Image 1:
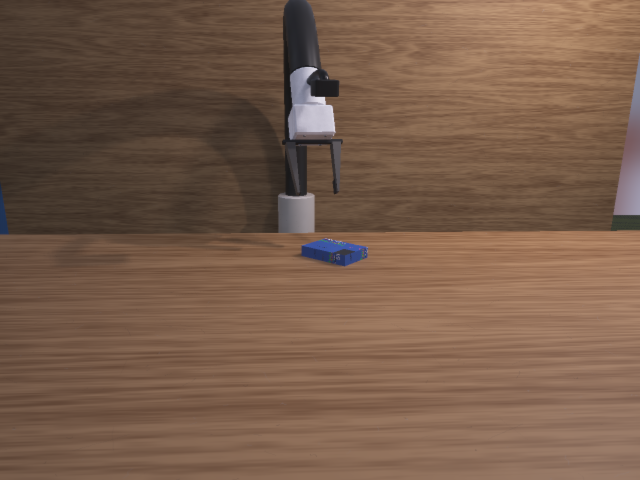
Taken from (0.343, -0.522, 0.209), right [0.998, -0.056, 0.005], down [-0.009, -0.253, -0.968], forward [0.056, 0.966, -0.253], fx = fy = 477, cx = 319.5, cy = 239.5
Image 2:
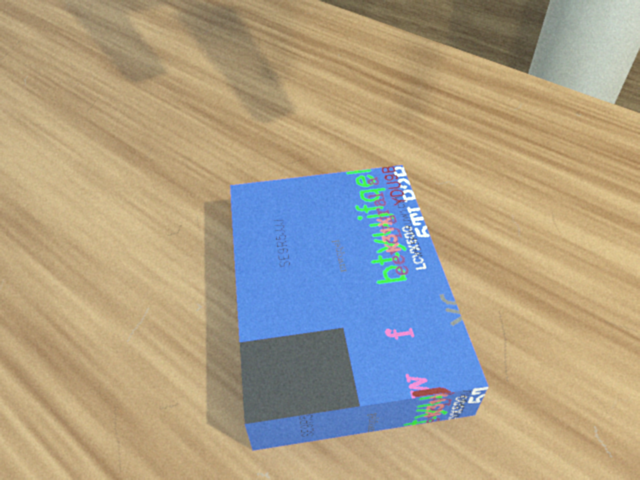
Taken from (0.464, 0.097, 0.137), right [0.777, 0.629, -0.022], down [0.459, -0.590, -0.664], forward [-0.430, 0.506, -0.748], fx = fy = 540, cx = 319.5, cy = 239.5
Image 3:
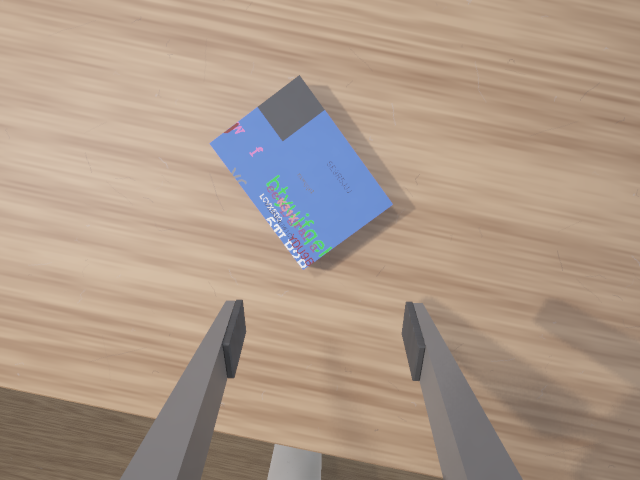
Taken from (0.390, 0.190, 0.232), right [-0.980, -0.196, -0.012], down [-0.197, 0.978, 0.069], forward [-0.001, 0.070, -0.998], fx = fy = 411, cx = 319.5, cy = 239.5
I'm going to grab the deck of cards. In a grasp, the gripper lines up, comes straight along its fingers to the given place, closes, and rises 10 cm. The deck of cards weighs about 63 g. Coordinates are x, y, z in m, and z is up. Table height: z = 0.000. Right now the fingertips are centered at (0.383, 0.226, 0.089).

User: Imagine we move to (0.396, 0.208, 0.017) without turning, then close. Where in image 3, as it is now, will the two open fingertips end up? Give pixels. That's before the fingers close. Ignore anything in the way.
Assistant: (253, 242) and (360, 244)

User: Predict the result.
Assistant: It slips out of the fingers as they lift.

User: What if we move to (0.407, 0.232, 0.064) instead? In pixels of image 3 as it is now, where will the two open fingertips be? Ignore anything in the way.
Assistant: (196, 303) and (330, 304)

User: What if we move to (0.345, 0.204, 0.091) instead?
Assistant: (363, 276) and (526, 278)

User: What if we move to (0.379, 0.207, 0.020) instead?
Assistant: (284, 247) and (392, 248)

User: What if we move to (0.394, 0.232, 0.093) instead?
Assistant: (208, 329) and (370, 331)

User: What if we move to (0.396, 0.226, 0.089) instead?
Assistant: (207, 306) and (365, 308)

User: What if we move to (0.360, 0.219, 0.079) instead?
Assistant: (312, 302) and (462, 303)

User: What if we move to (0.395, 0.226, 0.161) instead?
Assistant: (99, 404) and (414, 409)

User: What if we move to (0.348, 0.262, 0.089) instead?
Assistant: (321, 431) and (477, 433)
